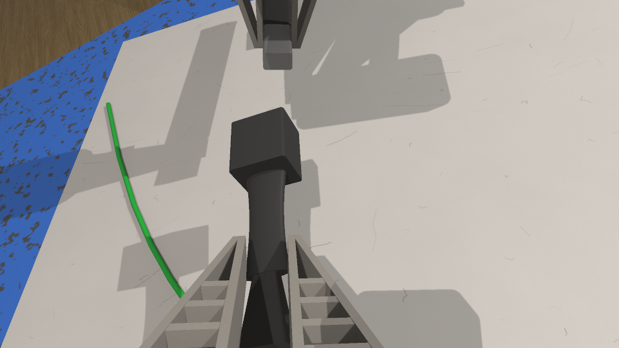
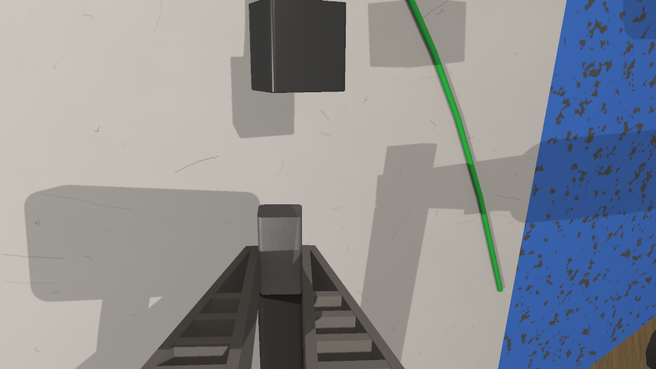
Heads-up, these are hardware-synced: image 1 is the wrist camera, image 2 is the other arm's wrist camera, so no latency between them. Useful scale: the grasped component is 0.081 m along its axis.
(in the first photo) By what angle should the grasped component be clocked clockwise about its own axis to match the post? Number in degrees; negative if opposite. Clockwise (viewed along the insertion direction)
23
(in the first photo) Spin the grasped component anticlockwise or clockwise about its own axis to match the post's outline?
clockwise
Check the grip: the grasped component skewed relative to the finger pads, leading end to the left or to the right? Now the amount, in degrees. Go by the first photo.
left, 1 degree
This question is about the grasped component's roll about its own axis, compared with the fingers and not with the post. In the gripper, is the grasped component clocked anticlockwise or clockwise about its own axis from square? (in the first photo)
anticlockwise
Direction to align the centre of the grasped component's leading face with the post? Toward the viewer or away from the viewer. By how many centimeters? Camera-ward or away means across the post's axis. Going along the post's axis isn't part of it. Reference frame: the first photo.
toward, 1.00 cm
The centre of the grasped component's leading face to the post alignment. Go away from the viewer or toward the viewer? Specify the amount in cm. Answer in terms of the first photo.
toward, 1.00 cm
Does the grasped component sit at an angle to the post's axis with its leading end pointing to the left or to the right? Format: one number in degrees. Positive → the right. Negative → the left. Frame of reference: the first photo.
-1
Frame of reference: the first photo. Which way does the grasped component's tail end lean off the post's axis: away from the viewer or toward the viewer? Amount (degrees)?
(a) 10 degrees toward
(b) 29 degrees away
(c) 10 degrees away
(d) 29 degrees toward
c
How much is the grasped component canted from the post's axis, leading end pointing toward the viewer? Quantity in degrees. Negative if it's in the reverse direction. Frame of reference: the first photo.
10
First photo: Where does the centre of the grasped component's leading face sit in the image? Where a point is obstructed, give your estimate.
(265, 127)
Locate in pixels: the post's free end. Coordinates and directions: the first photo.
(277, 61)
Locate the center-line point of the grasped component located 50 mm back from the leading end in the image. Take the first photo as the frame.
(266, 248)
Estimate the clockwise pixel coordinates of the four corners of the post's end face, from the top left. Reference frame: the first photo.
(262, 52), (292, 53), (292, 70), (263, 70)
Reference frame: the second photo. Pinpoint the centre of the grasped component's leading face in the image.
(297, 90)
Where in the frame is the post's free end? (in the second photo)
(279, 210)
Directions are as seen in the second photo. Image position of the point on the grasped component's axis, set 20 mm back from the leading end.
(296, 12)
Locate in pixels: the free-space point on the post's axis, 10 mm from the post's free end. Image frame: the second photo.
(279, 177)
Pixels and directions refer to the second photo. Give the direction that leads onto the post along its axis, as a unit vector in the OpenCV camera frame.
[-0.03, 0.91, 0.41]
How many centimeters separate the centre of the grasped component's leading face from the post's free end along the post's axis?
3.12 cm
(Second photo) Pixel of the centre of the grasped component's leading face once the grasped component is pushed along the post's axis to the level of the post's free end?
(297, 195)
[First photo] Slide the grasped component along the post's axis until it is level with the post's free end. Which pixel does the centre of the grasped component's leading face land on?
(266, 82)
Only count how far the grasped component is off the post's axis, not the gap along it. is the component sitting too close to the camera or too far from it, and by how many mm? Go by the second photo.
too far from the camera, 9.8 mm
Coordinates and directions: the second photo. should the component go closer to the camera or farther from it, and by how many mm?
closer to the camera, 9.8 mm
